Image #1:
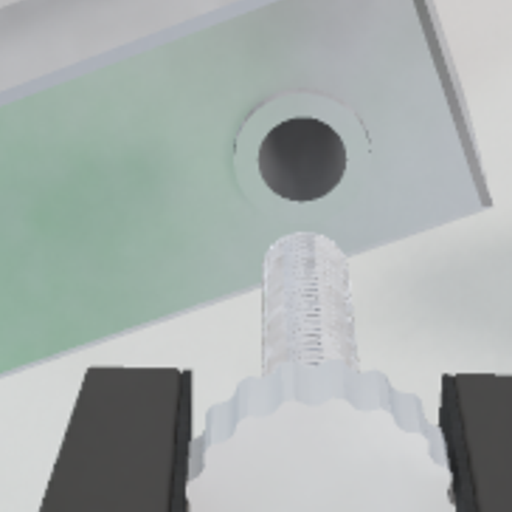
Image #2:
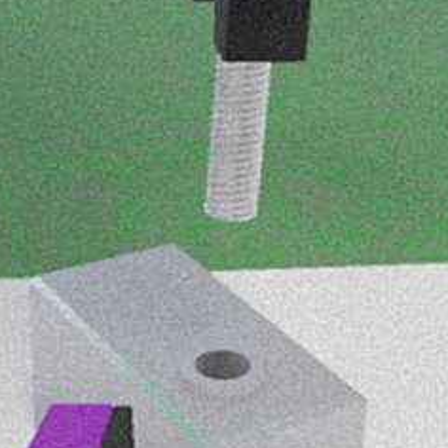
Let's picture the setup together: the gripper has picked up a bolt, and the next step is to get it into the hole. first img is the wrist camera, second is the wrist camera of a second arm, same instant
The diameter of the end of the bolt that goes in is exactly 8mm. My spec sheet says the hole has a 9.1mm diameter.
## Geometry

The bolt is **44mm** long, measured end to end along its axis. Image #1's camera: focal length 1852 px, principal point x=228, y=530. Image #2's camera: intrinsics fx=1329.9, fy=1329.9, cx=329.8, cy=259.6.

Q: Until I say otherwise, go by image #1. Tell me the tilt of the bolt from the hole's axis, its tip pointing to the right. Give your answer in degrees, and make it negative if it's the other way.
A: 0
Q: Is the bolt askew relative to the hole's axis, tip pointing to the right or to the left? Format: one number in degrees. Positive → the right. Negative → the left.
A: 0
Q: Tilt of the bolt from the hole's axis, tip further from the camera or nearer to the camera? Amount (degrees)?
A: Further, 2°
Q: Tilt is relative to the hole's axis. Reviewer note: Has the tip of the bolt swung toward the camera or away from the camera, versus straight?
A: The tip has swung 2° away from the camera.
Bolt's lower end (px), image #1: x=304, y=271
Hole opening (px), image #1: x=302, y=160
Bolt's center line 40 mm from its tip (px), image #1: x=317, y=491
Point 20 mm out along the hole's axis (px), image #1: x=305, y=242
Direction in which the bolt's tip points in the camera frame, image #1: [0.01, -0.51, 0.86]
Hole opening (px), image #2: x=222, y=364
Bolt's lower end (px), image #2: x=230, y=211
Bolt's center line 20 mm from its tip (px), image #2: x=242, y=86
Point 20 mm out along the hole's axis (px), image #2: x=227, y=253
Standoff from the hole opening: 27 mm
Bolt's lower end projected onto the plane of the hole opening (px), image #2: x=224, y=363
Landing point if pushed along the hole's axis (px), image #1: x=299, y=157
